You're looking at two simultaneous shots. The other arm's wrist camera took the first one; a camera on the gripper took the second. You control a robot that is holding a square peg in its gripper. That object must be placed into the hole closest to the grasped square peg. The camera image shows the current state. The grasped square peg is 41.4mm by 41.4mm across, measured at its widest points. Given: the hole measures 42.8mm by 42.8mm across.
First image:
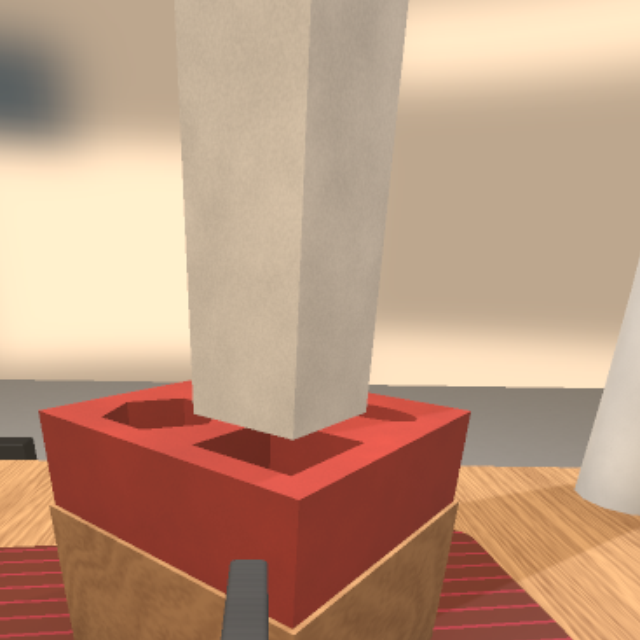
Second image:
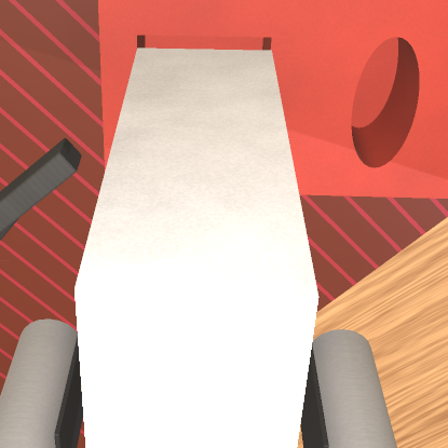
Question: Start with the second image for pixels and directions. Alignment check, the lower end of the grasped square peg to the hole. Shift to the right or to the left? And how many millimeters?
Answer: 0 mm
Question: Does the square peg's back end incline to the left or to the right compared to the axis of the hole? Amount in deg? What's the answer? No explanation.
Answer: 0°
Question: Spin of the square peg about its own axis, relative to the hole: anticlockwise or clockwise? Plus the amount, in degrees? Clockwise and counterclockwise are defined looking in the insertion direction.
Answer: 0°
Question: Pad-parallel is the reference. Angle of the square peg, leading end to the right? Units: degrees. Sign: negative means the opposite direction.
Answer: 0
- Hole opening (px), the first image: (279, 443)
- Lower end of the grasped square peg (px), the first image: (281, 412)
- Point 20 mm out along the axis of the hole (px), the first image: (281, 385)
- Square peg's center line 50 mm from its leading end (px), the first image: (286, 244)
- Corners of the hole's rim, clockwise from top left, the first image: (191, 444), (270, 419), (365, 442), (291, 476)
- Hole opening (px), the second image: (201, 101)
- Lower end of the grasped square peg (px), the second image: (202, 114)
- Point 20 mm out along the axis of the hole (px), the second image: (201, 124)
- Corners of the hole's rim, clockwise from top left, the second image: (137, 34), (271, 37), (261, 162), (138, 159)
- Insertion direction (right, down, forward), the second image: [0.06, -0.58, 0.81]
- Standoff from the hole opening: 11 mm
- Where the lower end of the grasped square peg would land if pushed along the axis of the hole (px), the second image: (202, 102)
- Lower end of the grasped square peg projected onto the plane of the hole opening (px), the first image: (280, 443)
